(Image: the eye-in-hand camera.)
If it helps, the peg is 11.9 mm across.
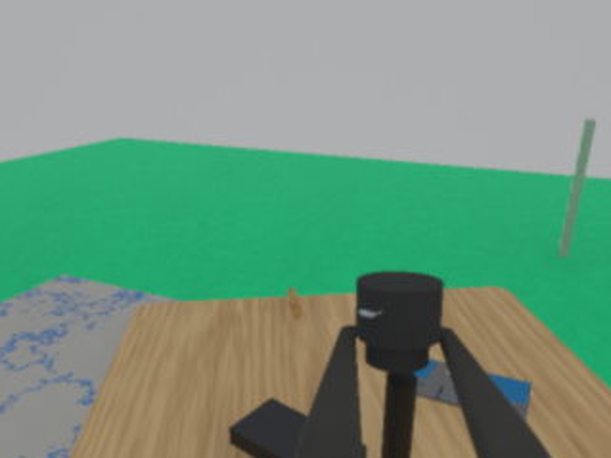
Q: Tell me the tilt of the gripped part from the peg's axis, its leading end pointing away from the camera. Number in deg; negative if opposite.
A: -10

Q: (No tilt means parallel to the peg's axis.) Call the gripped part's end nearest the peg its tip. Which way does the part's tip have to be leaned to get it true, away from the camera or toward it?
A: Away

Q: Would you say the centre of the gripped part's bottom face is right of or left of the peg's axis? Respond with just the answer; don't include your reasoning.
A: Left

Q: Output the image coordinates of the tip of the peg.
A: [401, 378]

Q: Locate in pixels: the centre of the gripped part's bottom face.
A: [396, 360]

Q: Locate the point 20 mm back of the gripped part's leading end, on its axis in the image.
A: [398, 308]

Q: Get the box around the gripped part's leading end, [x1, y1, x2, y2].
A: [364, 349, 428, 373]

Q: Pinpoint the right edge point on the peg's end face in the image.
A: [418, 380]

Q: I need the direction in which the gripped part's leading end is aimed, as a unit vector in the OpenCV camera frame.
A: [0.00, 0.97, 0.25]

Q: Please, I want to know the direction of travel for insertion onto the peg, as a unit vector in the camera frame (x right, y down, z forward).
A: [0.00, 0.91, 0.42]

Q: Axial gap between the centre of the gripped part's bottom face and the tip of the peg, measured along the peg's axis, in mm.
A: 8.1 mm

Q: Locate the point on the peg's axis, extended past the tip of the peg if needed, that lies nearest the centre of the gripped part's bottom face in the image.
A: [403, 360]

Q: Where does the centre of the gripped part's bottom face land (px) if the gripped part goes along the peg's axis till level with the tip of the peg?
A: [395, 379]

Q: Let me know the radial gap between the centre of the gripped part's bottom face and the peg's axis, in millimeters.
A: 2.6
